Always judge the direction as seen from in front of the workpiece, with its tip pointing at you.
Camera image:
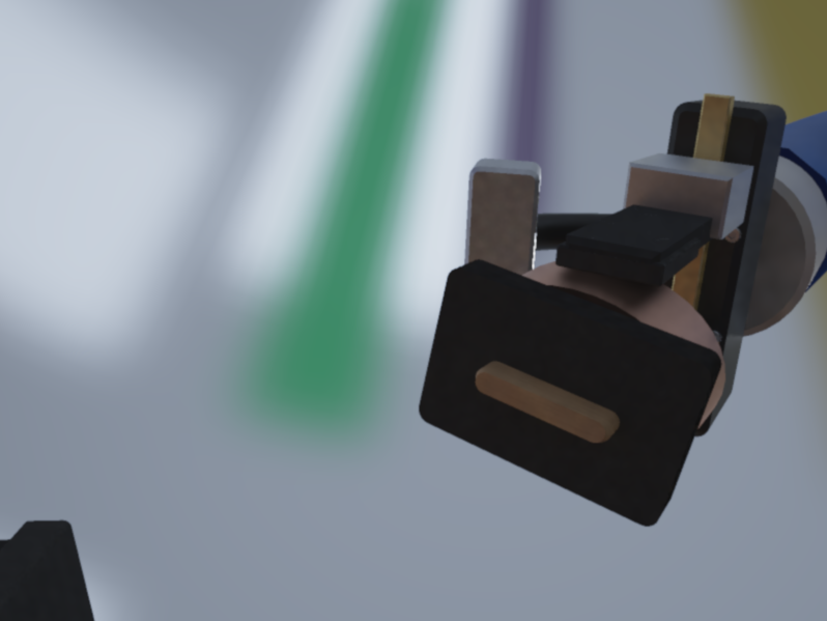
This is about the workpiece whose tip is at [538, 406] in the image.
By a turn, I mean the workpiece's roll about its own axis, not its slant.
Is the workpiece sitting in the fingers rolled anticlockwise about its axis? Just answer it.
No
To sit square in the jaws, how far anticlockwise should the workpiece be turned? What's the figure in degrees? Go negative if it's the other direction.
9
